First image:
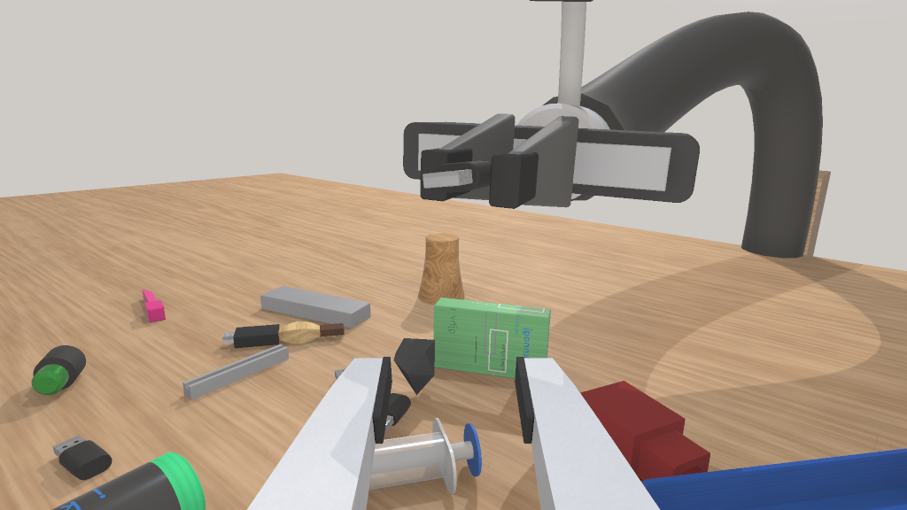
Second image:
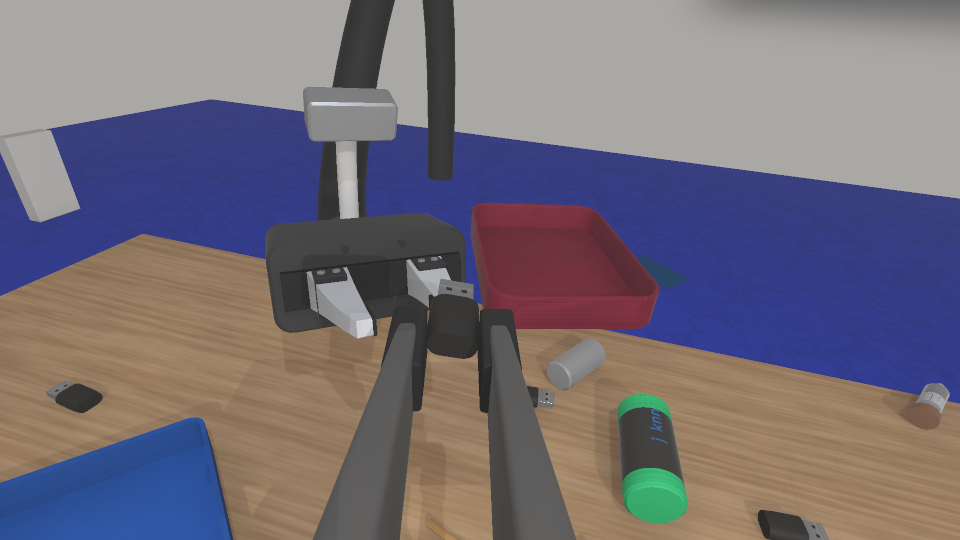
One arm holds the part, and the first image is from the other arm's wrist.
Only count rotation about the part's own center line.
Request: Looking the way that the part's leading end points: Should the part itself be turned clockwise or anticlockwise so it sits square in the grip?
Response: anticlockwise
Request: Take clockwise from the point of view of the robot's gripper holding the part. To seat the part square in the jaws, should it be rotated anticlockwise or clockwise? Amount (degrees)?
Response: anticlockwise, 9°
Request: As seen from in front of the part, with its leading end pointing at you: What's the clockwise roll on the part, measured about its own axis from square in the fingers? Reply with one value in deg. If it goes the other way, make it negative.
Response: -9
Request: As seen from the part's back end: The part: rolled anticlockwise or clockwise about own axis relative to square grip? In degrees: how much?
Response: clockwise, 9°
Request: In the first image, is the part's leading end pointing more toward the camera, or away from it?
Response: toward
